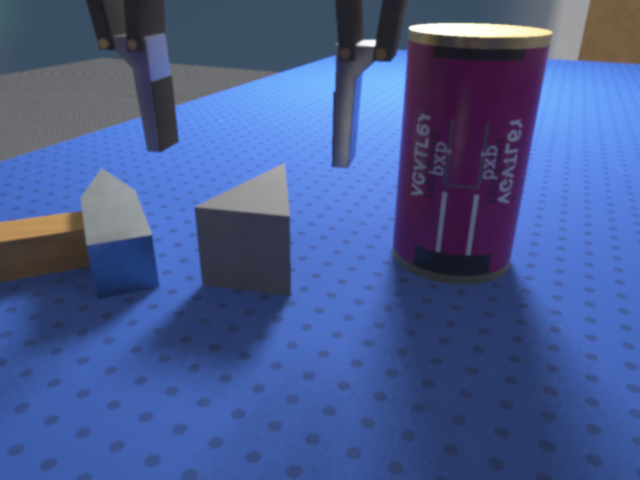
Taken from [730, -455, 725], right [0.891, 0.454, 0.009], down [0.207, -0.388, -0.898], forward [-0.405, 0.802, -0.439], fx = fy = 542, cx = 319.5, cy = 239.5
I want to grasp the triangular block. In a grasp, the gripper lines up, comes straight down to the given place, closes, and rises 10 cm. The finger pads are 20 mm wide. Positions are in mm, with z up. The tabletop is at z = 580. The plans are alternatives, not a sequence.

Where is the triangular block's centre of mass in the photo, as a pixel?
[259, 230]

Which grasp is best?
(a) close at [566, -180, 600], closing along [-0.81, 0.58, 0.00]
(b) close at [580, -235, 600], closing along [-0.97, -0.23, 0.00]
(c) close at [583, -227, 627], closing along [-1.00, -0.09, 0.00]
(b)

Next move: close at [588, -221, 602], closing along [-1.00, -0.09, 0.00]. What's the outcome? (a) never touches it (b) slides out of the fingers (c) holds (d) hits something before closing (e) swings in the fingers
d

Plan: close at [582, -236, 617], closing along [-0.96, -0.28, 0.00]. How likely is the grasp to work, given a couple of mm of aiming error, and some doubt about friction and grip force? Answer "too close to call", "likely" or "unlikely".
likely
